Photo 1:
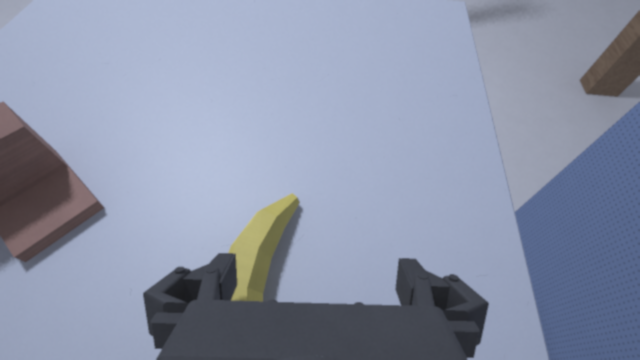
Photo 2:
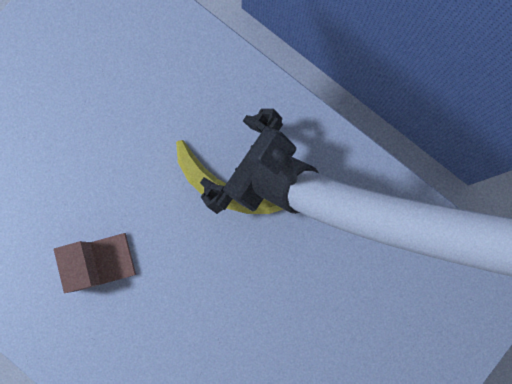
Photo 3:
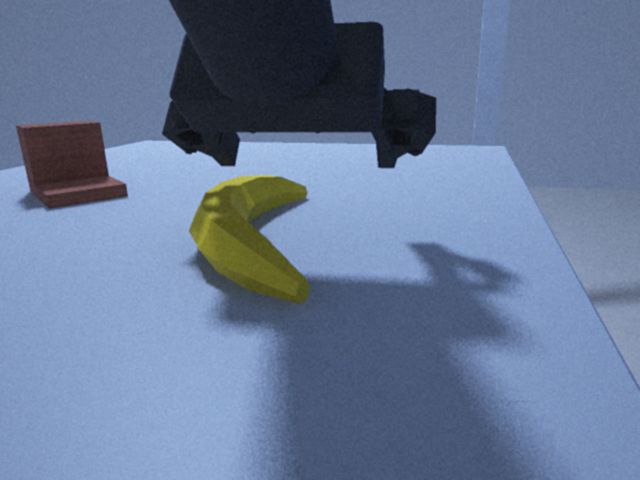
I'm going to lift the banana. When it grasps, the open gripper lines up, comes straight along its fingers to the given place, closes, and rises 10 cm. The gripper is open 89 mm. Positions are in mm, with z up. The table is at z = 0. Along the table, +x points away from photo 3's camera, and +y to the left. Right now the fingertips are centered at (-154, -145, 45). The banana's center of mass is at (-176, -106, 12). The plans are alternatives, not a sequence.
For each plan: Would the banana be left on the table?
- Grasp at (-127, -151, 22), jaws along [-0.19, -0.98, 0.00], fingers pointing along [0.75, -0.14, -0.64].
Yes.
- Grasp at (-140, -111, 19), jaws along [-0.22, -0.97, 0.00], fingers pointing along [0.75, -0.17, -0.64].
No.
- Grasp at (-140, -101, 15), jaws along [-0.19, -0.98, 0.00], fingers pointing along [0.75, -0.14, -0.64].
No.
